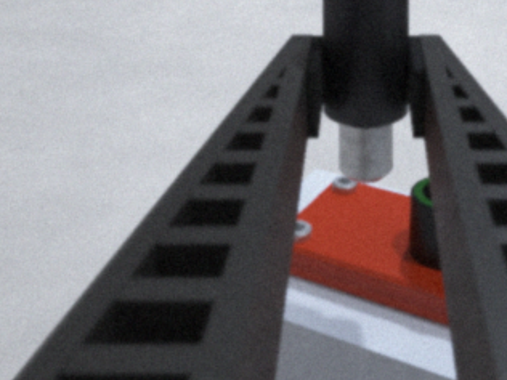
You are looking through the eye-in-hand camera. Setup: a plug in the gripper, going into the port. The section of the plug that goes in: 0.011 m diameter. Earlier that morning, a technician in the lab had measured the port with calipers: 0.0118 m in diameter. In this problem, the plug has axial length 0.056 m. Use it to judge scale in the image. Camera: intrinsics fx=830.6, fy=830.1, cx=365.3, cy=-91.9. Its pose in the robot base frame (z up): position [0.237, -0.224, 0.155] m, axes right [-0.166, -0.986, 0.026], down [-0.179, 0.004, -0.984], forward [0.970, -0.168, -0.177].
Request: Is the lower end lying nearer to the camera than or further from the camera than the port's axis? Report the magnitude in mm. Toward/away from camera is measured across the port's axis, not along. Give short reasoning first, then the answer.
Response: Lower end at [365, 173], port at [446, 192]
Gap along the axis ≈ 17.6 mm
Pushed straight in, it lands at [363, 252]
Its miss has a component of 64.8 px nearer to the camera
Scale that way ≈ 2.45 px/mm
Offset = 64.8 / 2.45 = 26.4 mm
Final answer: Nearer, 26.4 mm

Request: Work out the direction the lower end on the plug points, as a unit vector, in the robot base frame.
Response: [0.00, -0.03, -1.00]

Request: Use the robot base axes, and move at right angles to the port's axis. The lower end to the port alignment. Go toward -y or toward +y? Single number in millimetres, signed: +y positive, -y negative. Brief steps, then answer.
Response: Move to the right ≈ 17.9 mm, along [-0.23, -0.97, 0.00]
Move further from the camera ≈ 26.5 mm, along [0.97, -0.23, 0.00]
y: 17.9 × -0.97 + 26.5 × -0.23 = -23.5 mm
Final answer: -23.5

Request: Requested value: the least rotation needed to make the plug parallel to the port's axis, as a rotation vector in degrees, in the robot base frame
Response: [1, 0, 0]

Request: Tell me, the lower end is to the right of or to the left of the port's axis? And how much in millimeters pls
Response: Left, 17.9 mm

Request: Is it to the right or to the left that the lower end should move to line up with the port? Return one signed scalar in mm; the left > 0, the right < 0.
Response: -17.9

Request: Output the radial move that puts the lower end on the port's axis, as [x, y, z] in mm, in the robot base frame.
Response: [21.5, -23.6, 0.0]

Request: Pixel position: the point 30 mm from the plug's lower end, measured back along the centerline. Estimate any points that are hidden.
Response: [365, 32]

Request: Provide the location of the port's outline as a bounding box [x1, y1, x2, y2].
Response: [422, 180, 471, 205]

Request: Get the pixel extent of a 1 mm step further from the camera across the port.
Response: 2.2

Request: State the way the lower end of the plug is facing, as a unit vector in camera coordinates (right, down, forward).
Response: [0.00, 0.98, 0.18]

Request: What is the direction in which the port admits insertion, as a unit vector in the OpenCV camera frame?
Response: [-0.03, 0.98, 0.18]

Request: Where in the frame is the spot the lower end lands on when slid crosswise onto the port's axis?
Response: [450, 122]

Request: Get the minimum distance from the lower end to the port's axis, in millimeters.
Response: 32.0 mm
